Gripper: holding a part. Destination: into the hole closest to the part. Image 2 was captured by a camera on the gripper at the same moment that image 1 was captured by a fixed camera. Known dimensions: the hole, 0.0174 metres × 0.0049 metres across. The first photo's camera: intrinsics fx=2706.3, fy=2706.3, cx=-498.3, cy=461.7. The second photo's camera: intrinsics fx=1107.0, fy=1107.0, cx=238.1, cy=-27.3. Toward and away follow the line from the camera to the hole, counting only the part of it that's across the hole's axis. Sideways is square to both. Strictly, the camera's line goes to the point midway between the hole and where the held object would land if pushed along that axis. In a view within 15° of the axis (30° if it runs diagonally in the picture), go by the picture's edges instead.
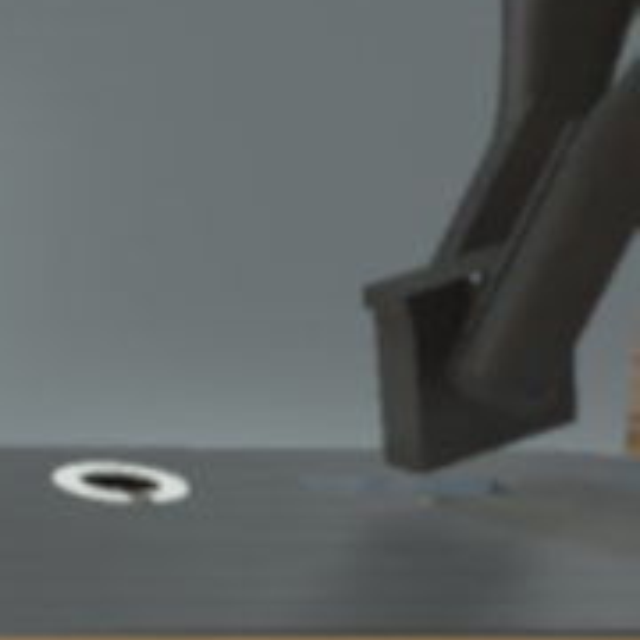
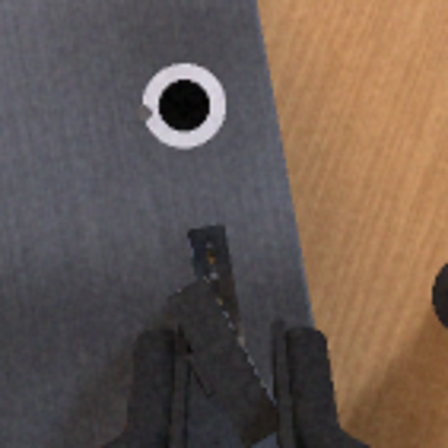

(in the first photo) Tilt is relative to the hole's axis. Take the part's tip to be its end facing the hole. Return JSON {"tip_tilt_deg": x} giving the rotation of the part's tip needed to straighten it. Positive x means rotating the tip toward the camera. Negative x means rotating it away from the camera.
{"tip_tilt_deg": 5}
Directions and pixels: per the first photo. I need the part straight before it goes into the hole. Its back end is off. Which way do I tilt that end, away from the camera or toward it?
Away from the camera.
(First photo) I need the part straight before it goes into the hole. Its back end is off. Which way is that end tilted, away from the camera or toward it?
Toward the camera.
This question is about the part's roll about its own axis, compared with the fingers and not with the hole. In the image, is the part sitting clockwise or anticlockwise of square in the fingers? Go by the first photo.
anticlockwise
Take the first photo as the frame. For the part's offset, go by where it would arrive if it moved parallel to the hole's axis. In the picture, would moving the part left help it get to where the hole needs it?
Yes
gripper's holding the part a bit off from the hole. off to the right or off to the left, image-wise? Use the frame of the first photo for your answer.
to the right
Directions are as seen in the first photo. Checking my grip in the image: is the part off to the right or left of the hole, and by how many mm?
Right, 5.6 mm
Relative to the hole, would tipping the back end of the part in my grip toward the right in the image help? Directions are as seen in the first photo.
Yes
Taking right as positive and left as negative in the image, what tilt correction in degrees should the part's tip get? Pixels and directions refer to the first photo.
-10°
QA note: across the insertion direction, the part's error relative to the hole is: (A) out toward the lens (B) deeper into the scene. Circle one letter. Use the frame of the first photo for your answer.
B
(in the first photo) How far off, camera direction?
2.5 mm too far from the camera.
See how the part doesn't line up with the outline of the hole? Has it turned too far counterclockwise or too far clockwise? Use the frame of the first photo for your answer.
counterclockwise
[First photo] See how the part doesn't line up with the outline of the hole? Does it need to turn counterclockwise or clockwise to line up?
clockwise
